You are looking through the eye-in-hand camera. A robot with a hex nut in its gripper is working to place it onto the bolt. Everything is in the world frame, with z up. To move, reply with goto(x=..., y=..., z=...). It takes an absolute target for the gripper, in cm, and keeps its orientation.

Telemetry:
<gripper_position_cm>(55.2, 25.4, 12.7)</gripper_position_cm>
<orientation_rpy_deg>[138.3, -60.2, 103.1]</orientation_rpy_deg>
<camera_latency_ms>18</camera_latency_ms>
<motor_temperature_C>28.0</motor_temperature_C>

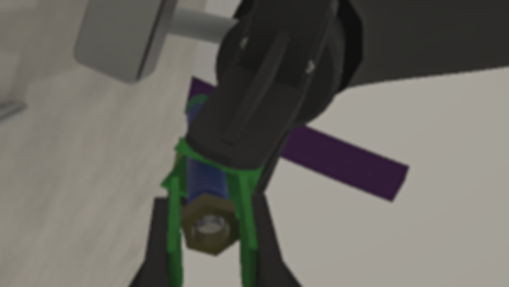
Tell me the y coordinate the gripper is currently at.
25.4

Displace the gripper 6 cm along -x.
goto(x=49.2, y=25.4, z=12.7)
